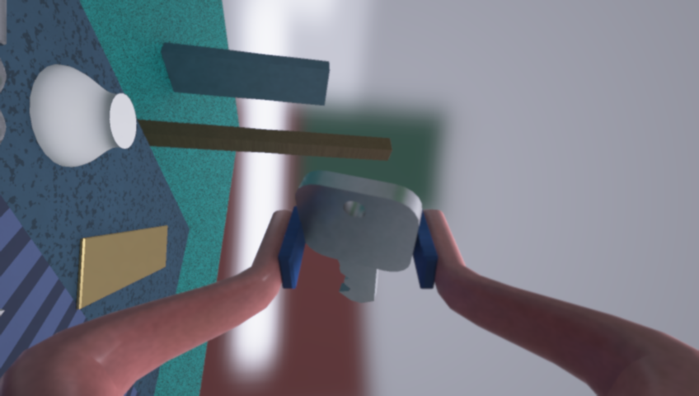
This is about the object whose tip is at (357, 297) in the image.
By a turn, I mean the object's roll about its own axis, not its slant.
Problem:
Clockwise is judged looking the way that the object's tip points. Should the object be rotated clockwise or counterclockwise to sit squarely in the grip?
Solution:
Counterclockwise
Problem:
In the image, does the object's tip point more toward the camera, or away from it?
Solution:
Away
